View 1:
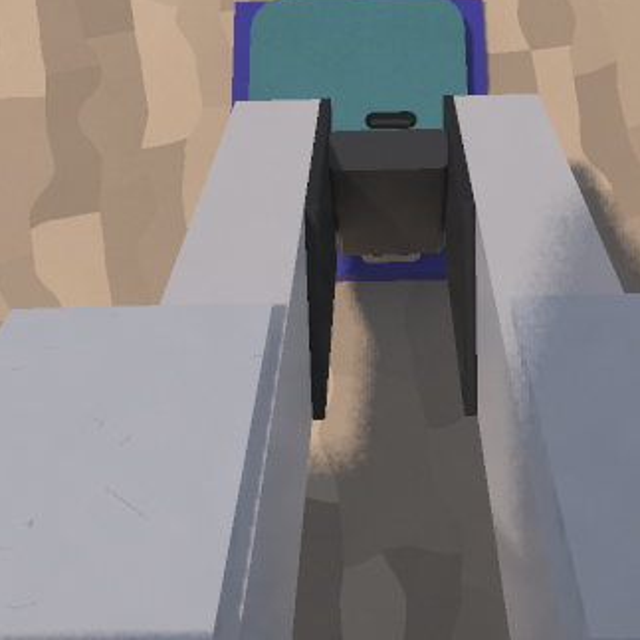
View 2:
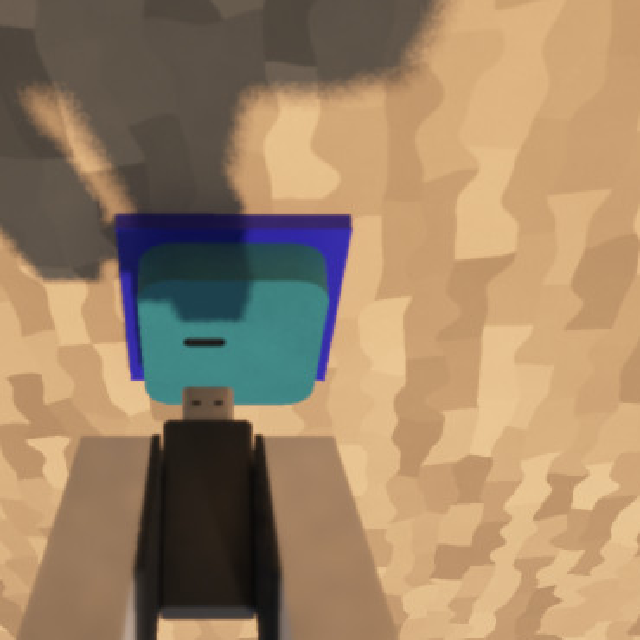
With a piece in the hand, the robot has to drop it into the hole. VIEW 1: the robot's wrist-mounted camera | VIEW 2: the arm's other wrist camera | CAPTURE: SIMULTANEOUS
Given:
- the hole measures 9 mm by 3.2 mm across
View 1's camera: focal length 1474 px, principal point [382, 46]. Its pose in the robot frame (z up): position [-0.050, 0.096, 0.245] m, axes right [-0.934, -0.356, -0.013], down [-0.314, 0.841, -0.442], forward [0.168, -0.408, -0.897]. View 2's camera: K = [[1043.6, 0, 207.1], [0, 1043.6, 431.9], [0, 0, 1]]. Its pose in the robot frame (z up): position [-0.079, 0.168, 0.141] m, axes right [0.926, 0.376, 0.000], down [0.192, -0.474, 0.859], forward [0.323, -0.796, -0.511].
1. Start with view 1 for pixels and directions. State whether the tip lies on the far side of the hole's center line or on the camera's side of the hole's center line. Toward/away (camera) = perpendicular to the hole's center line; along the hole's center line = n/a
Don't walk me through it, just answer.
camera's side
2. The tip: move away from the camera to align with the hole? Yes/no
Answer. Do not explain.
yes
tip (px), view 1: [390, 253]
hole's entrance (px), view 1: [391, 120]
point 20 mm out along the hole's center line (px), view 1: [390, 70]
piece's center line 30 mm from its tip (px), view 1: [388, 175]
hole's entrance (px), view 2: [204, 342]
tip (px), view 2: [207, 390]
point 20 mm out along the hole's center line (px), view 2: [204, 424]
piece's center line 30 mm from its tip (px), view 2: [207, 560]
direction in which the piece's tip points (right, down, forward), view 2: [0.00, -0.86, 0.51]
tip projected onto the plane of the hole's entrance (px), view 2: [207, 227]
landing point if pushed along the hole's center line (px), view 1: [392, 322]
